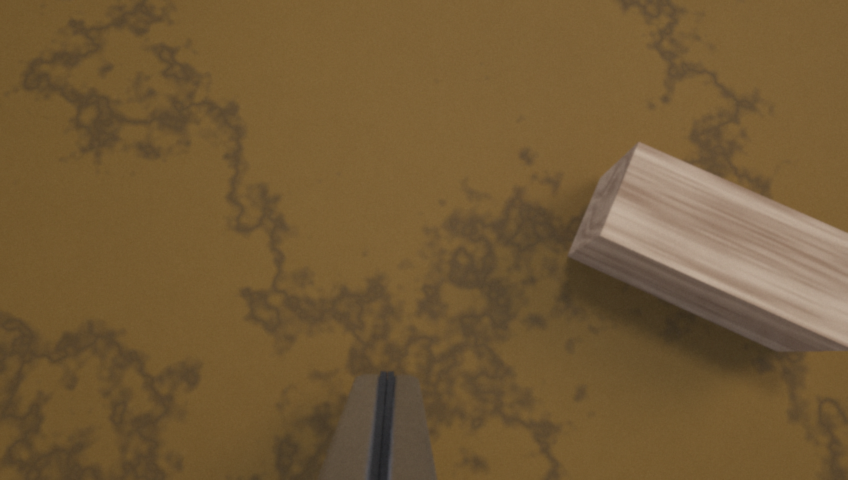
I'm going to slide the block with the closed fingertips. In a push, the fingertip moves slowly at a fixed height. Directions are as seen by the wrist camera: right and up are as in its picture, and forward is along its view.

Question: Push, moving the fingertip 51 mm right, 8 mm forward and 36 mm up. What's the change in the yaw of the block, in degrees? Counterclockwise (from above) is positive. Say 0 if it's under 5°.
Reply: -28
